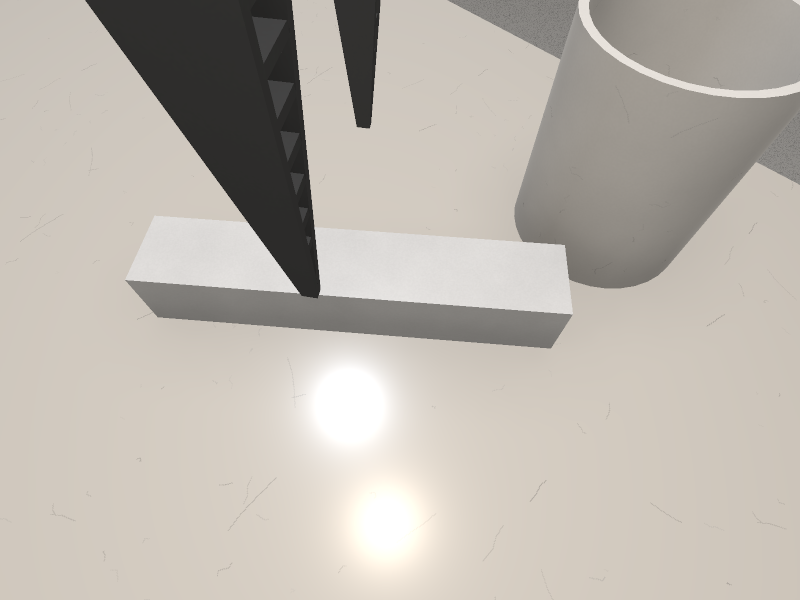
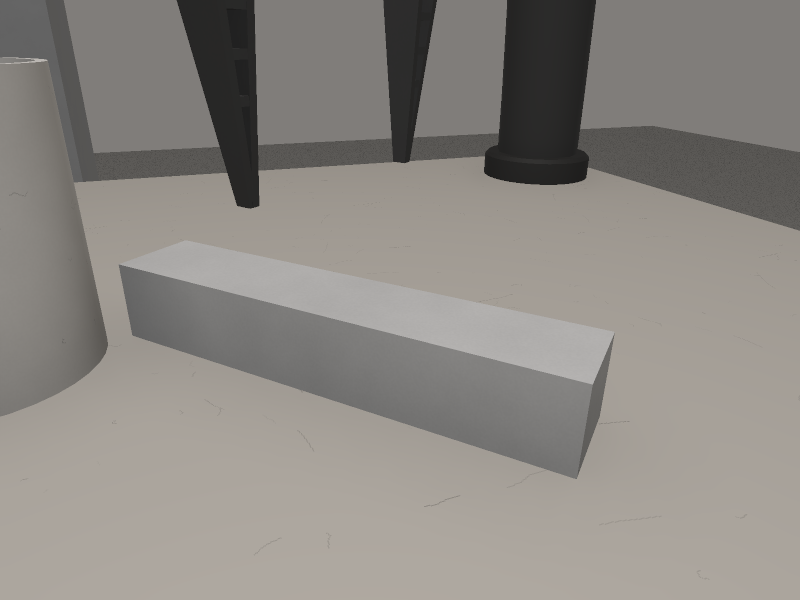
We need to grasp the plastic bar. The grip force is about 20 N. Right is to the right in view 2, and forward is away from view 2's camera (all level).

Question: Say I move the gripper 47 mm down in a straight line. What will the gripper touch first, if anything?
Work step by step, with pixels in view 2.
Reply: Path of the gripper's tip: (336, 180) to (341, 316)
Height above the table: 69 mm to 21 mm
Nothing is in the way.
Answer: Nothing
